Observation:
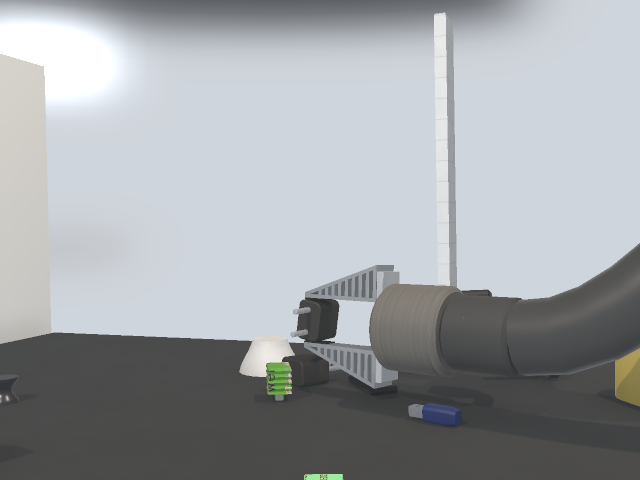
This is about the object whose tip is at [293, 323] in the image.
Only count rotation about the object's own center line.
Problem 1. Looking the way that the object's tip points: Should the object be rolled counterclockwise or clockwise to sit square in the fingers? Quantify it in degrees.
9° clockwise

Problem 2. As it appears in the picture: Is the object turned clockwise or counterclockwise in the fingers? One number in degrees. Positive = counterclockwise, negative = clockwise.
-9

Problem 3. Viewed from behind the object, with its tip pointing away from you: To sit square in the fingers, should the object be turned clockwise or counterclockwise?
clockwise
